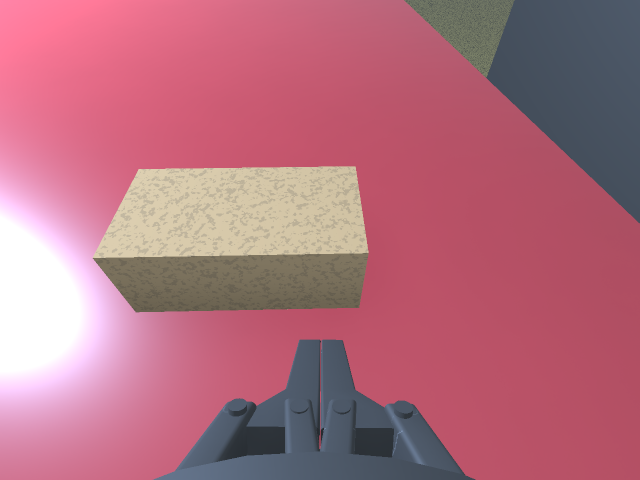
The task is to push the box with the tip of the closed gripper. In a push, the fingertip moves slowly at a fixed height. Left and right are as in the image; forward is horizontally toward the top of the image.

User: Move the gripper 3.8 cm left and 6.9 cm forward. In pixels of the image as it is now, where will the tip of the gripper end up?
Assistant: (241, 220)

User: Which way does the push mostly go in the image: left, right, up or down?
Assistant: up

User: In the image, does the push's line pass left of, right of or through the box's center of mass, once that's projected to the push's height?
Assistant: Through it

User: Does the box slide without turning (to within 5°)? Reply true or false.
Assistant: true
